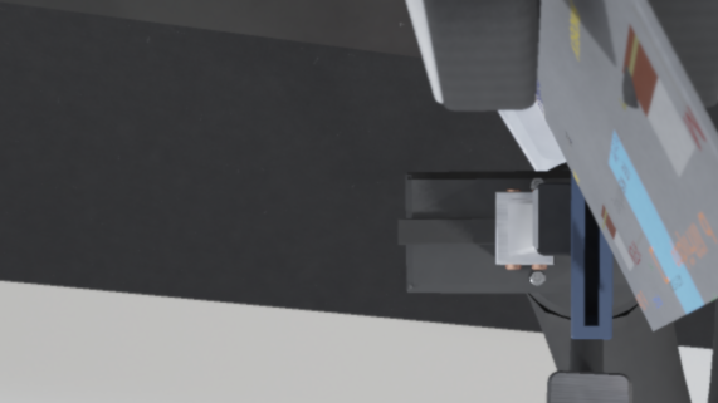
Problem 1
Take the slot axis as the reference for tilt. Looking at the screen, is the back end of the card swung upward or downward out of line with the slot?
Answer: upward

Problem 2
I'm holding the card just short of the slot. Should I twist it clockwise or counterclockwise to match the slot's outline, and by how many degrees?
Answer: Clockwise, 27 degrees.

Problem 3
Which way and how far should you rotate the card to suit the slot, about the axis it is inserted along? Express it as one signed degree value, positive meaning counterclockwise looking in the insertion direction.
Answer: -27°

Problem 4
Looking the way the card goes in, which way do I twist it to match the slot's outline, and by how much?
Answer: Clockwise, 27°

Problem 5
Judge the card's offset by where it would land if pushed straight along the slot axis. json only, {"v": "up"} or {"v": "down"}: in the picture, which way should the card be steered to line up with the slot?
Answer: {"v": "up"}

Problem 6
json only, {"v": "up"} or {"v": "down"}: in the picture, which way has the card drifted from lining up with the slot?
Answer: {"v": "down"}

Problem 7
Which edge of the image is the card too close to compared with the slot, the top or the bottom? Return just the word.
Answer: bottom
